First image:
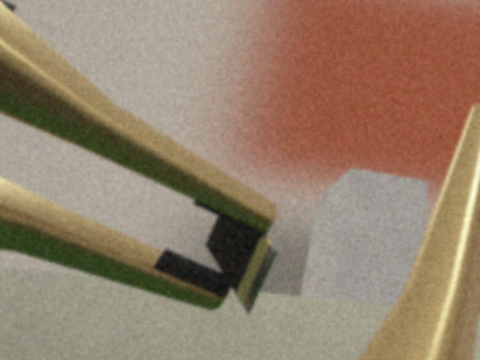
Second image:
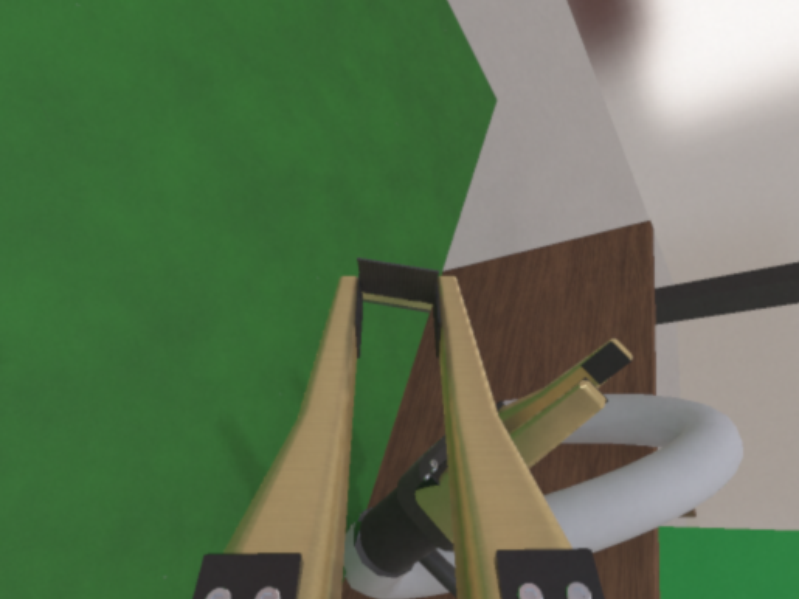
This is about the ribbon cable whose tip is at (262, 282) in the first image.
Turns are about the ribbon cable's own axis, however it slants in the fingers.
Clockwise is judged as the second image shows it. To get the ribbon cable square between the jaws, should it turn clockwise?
No

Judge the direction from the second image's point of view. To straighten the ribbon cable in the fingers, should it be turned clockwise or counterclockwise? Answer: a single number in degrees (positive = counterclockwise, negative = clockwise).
+10

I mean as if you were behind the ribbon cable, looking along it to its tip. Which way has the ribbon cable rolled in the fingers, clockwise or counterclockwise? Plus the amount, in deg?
Clockwise, 10°

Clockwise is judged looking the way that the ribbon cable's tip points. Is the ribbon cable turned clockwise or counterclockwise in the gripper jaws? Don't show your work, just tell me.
Clockwise
